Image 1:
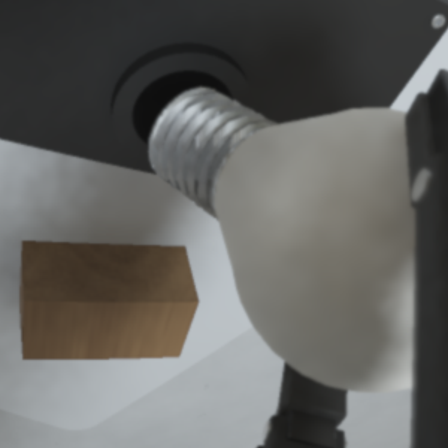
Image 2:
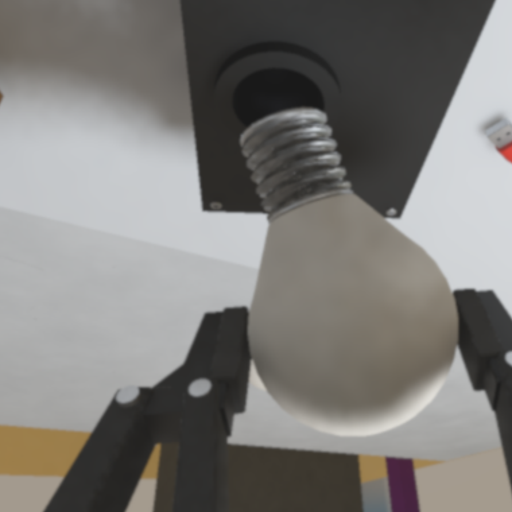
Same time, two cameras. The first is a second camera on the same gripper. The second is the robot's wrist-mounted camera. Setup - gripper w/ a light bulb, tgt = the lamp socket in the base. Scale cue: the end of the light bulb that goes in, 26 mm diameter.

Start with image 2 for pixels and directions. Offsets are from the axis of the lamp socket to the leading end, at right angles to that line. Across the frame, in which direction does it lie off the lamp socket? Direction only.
right
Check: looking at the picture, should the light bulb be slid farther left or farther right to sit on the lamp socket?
Farther left
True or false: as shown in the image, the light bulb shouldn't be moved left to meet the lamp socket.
False
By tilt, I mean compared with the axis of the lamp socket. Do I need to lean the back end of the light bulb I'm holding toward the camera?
Yes.
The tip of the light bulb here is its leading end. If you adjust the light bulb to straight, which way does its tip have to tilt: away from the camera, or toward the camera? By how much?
Away from the camera, 24 degrees
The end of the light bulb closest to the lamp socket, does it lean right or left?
It leans left.
